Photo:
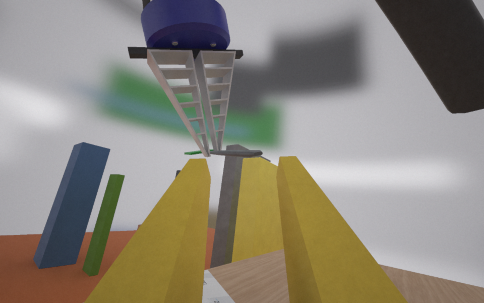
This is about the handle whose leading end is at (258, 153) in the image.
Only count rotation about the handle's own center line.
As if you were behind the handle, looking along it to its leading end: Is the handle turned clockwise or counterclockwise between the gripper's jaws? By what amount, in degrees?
4° counterclockwise
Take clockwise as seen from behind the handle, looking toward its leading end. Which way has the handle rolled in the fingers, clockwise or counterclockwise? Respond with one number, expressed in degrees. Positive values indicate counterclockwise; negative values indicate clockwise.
4
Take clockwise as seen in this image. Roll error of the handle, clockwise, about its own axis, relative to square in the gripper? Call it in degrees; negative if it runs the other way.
4
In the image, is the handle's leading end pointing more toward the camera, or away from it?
toward
